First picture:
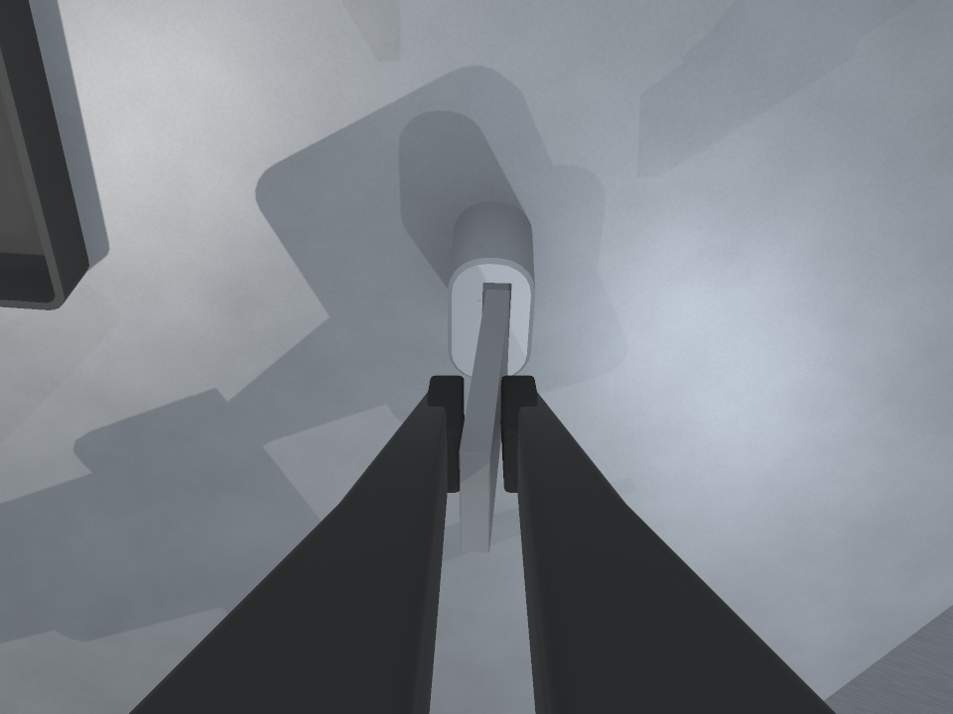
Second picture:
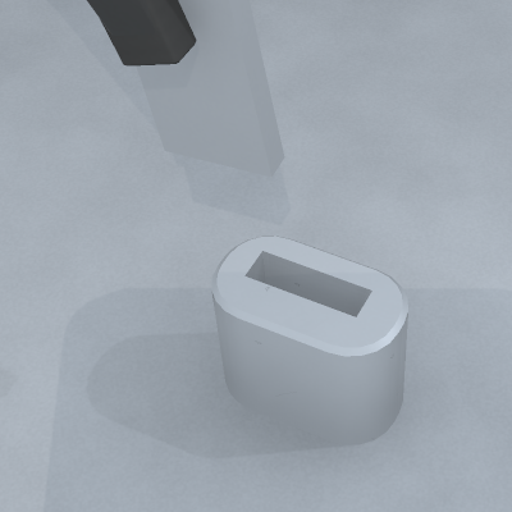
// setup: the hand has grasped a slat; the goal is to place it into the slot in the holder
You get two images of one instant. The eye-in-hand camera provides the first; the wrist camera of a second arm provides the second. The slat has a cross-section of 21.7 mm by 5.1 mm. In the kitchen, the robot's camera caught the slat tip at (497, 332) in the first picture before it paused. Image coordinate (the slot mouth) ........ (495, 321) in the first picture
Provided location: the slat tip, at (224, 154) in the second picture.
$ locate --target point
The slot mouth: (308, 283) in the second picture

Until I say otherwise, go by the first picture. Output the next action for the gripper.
Swing the slat's rear end 3° to the right and 6° further from the camera, pivoting on its tip. Shift the slat 16 mm further from the camera. Then push it straight in.
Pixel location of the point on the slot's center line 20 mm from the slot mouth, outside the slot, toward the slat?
(495, 368)
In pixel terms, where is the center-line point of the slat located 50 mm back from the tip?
(479, 472)
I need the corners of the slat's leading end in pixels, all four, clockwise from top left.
(486, 289), (509, 290), (507, 373), (485, 372)
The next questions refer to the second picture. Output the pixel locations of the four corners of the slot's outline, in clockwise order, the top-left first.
(262, 250), (372, 290), (356, 317), (244, 276)
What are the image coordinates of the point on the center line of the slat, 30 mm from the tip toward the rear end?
(185, 16)
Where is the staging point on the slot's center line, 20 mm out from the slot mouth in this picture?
(305, 210)
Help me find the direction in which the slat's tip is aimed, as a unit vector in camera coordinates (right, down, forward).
[0.09, 0.61, 0.79]
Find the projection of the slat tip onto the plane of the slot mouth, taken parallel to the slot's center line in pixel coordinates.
(236, 256)
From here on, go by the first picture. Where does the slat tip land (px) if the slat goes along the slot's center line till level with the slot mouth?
(498, 269)
